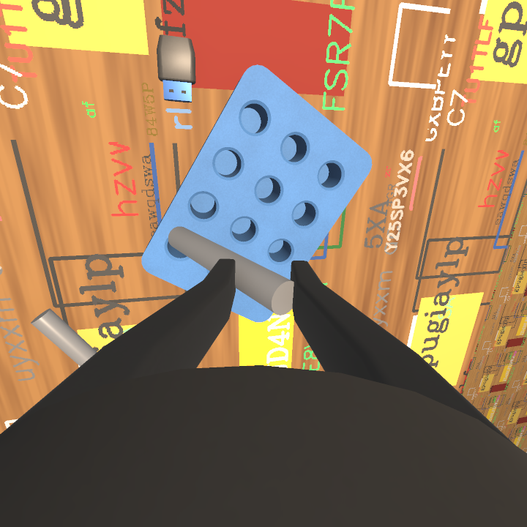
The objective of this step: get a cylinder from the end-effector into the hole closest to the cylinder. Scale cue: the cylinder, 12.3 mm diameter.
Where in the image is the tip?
(179, 237)
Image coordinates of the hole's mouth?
(180, 247)
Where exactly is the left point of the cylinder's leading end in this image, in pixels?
(168, 236)
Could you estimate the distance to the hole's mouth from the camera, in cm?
17.7 cm
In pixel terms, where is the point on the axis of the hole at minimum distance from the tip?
(179, 249)
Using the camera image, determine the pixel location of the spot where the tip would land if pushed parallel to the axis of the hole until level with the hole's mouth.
(179, 235)
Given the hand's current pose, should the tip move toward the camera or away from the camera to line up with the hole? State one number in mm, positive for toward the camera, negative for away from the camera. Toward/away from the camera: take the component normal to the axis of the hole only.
-6.7
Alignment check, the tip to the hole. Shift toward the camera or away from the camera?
away
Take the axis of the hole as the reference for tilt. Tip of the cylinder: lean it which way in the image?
Right
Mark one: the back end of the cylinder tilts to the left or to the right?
right
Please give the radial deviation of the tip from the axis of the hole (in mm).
6.8 mm
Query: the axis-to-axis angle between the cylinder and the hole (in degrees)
26 degrees
